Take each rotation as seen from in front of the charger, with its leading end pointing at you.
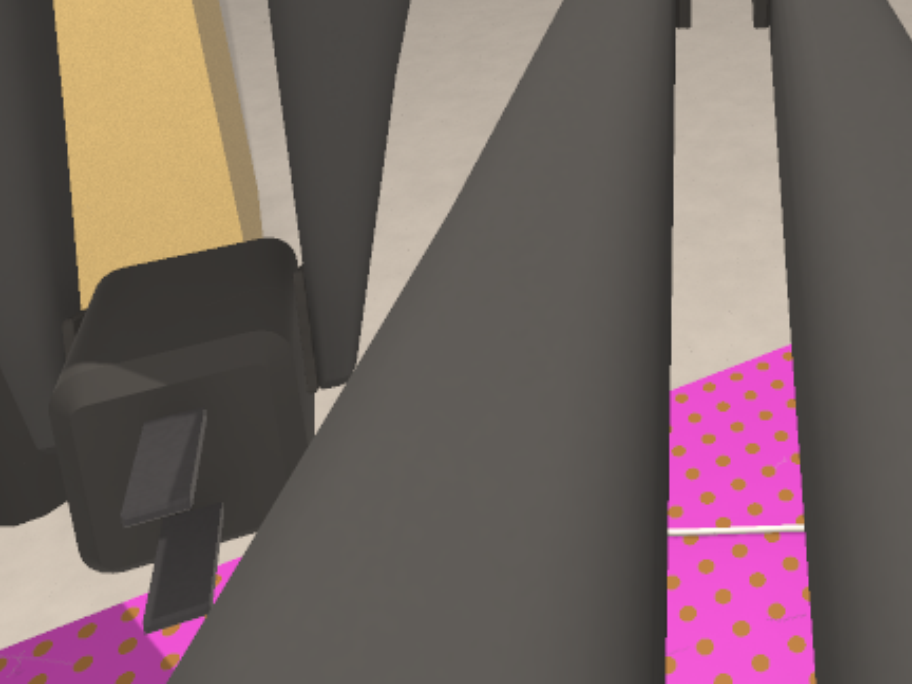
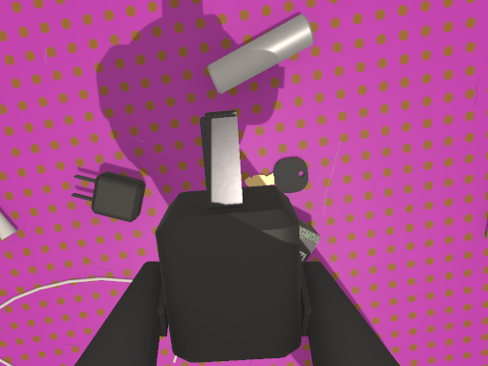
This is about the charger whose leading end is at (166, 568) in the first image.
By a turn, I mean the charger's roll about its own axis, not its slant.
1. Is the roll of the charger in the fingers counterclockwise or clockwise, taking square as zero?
clockwise
